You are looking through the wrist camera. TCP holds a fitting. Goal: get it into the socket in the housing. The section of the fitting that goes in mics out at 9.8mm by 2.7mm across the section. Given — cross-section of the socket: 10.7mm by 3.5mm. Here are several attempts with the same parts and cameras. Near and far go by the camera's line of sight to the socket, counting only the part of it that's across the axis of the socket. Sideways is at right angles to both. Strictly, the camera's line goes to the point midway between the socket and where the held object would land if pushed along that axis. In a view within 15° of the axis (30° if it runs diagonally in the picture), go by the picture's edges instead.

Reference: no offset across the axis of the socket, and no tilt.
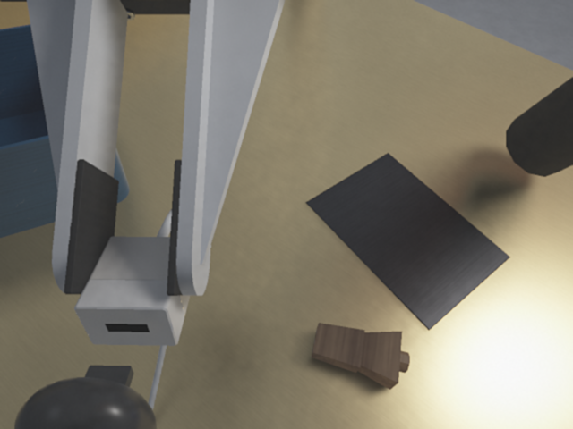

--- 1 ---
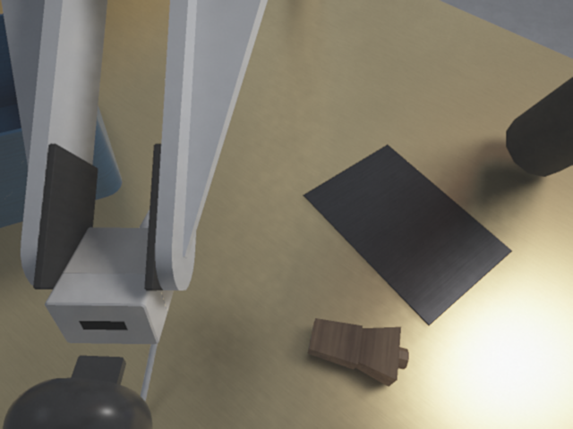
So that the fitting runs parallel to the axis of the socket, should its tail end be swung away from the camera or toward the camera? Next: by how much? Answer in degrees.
8° toward
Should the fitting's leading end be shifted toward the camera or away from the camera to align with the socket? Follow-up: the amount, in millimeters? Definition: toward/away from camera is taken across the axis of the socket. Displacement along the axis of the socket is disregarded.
0.1 mm toward
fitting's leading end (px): (103, 358)
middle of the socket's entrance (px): (103, 325)
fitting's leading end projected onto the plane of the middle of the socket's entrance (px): (114, 329)

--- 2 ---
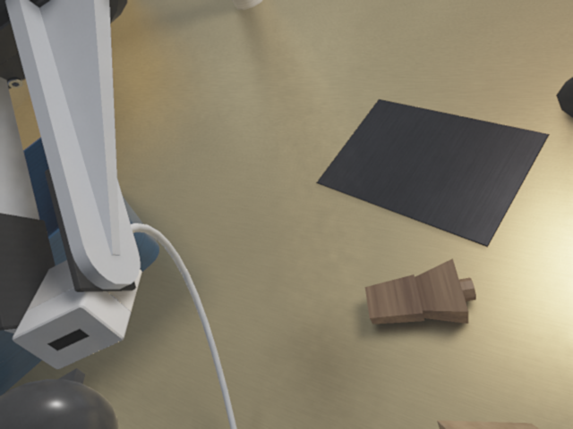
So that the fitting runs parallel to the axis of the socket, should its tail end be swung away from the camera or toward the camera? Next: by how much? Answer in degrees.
5° away
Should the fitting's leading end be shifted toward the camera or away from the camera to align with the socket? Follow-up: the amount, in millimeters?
0.2 mm toward
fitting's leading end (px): (65, 379)
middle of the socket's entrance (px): (68, 340)
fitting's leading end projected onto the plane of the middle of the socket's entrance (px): (79, 343)

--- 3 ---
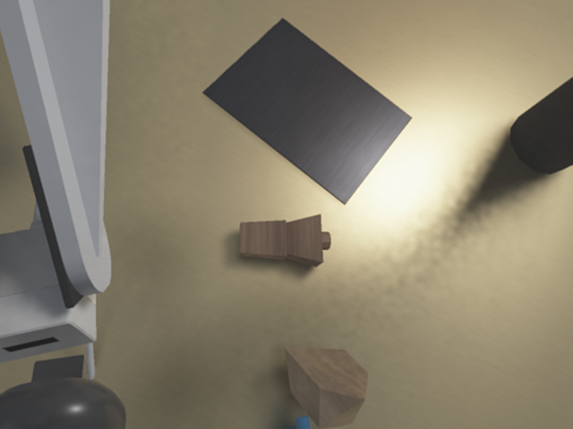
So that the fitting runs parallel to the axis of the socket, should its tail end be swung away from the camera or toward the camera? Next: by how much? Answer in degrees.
6° away
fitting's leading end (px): (61, 360)
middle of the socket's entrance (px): (31, 344)
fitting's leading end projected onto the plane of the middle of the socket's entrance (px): (62, 337)

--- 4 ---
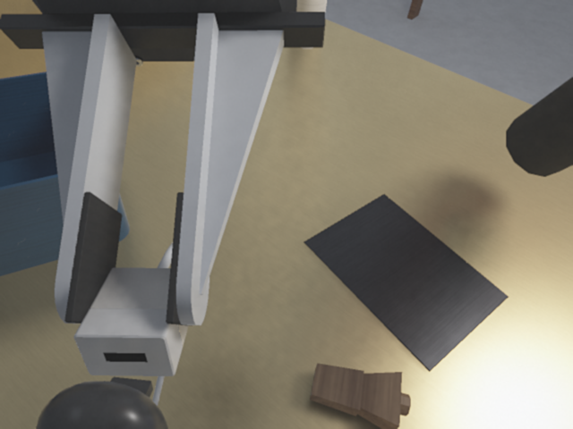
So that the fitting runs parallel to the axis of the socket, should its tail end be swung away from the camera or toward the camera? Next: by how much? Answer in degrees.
1° away
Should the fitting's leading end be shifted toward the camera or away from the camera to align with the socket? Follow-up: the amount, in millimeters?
1.8 mm away
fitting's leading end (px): (133, 382)
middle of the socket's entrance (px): (125, 357)
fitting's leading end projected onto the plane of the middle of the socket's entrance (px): (142, 357)
